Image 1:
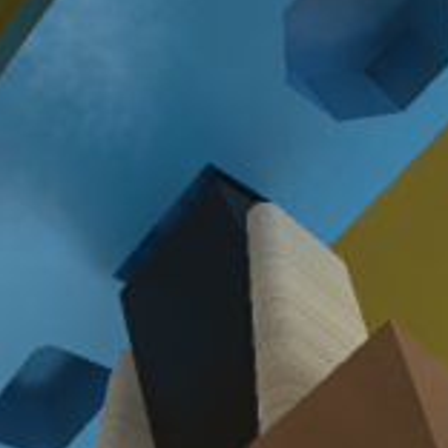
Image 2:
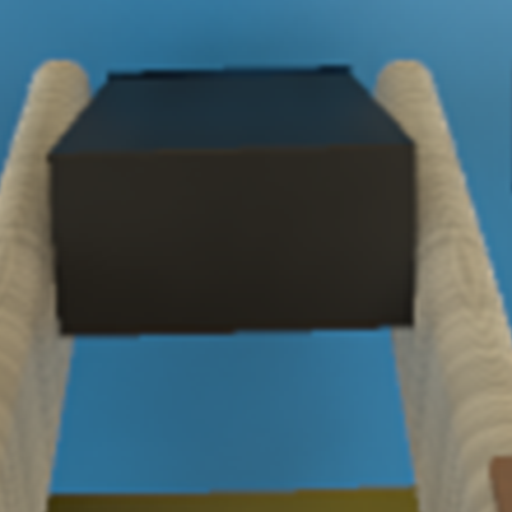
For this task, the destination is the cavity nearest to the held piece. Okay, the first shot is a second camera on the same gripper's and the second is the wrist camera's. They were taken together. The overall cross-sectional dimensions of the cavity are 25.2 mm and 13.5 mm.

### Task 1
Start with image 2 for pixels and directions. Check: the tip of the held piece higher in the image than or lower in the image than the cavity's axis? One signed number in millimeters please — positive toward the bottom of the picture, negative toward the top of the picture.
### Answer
0

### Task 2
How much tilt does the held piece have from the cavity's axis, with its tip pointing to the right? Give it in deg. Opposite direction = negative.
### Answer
-0.3

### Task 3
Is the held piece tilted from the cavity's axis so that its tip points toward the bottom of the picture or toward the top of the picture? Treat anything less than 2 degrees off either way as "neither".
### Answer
neither
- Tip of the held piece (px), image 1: (196, 253)
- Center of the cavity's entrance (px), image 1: (190, 239)
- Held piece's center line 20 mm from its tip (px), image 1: (227, 337)
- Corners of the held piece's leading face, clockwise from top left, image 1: (215, 178), (277, 216), (180, 321), (118, 291)
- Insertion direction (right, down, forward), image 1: [-0.24, -0.66, 0.71]
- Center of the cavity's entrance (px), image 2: (231, 133)
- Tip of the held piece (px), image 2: (230, 140)
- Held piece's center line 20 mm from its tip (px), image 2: (231, 177)
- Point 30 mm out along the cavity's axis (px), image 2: (232, 190)
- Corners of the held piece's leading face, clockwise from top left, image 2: (105, 80), (351, 73), (352, 199), (111, 205)
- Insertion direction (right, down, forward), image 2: [0.00, -0.19, 0.98]
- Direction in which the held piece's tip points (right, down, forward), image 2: [-0.01, -0.19, 0.98]
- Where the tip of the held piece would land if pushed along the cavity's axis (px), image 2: (230, 133)
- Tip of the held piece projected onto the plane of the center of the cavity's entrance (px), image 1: (191, 238)
